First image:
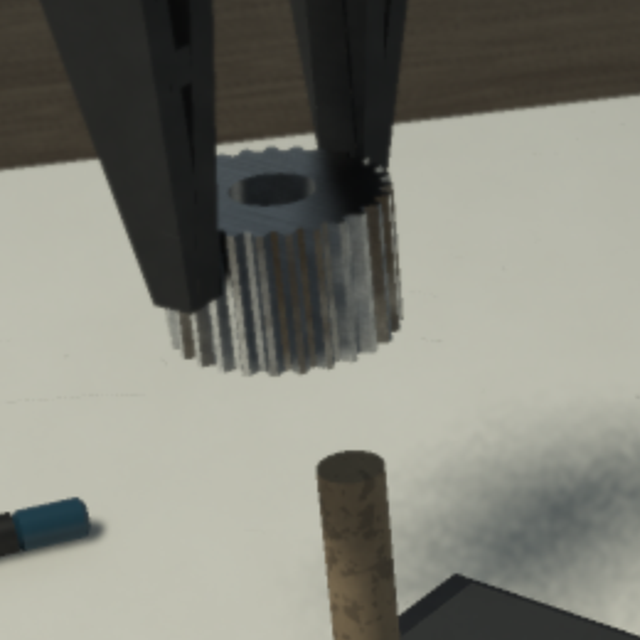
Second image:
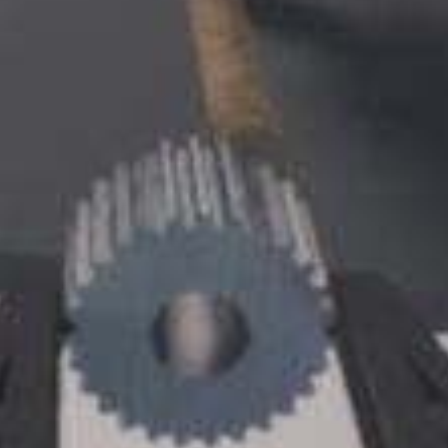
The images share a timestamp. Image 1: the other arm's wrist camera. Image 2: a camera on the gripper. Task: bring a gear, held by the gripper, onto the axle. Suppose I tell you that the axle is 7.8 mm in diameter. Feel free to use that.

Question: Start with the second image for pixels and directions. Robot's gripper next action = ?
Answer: Move the gear 8.3 mm right and 1.9 mm away from the camera. Then slide it straight on.
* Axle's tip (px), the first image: (350,466)
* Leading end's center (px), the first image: (286,324)
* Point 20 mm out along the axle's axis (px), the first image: (335,307)
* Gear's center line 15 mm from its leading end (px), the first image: (272,193)
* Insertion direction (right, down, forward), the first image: [0.00, 0.87, 0.49]
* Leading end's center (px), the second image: (189,249)
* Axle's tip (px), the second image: (251,157)
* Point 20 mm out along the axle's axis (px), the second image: (272,244)
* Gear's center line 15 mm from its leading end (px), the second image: (199,333)
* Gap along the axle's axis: 21.5 mm
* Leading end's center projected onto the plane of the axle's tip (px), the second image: (178,154)
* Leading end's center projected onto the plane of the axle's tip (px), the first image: (305,499)
